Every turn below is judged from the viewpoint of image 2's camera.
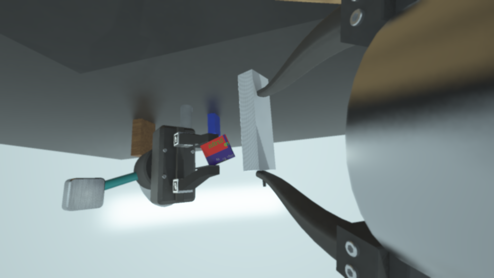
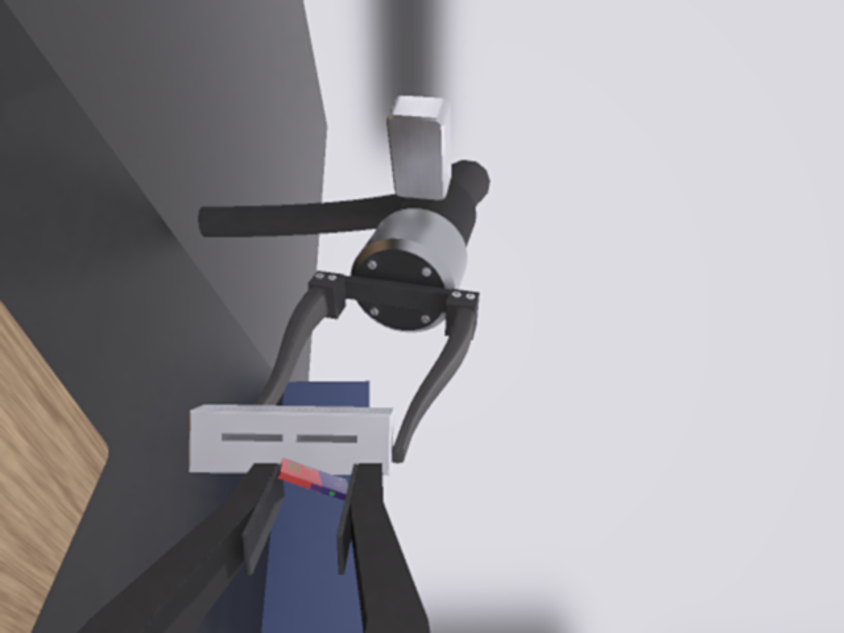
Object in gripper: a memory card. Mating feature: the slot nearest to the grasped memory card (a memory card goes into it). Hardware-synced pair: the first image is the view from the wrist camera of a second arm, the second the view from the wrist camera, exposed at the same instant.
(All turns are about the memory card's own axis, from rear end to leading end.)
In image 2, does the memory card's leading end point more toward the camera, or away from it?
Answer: Away

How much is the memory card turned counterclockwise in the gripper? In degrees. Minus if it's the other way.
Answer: -21

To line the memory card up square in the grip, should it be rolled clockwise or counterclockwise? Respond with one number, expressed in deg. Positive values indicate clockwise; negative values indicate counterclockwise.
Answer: -21
